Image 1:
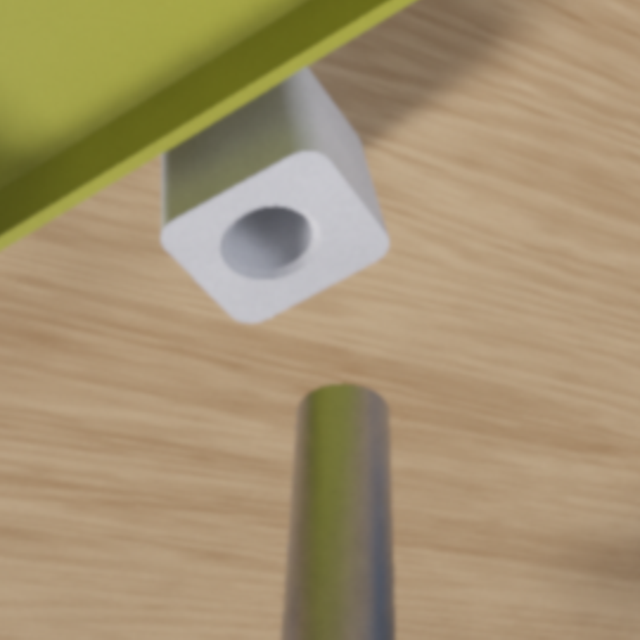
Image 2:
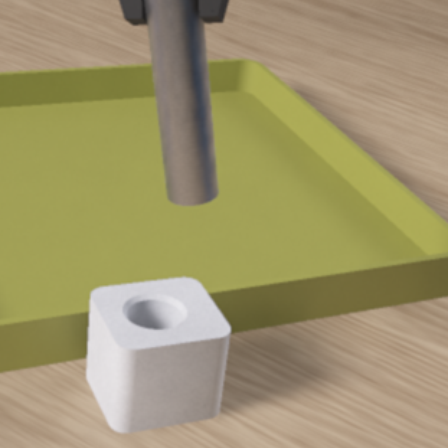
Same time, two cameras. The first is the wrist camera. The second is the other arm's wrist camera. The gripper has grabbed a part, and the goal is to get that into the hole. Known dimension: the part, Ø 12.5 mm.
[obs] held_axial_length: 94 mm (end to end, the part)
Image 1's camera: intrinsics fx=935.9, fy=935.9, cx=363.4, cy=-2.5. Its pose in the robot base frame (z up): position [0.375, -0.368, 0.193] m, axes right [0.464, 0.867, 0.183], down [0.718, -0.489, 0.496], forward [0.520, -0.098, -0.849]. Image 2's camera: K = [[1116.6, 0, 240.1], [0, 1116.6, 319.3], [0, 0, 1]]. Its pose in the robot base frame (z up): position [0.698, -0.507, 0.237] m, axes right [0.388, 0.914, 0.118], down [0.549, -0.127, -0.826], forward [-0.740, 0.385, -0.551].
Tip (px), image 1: [343, 413]
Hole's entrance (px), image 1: [270, 243]
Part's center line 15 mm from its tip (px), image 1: [341, 525]
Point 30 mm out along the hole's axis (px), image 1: [292, 400]
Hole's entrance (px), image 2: [154, 311]
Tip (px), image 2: [192, 193]
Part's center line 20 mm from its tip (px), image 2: [184, 115]
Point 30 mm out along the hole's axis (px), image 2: [164, 207]
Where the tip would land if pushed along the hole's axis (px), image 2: [180, 312]
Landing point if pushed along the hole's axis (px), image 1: [309, 232]
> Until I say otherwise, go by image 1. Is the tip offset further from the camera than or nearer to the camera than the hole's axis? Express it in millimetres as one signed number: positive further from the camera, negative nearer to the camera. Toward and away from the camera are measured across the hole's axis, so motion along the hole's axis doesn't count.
-0.8
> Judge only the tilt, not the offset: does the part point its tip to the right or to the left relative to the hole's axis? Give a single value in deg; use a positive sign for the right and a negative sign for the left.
11
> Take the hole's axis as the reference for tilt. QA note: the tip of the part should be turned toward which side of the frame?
Left
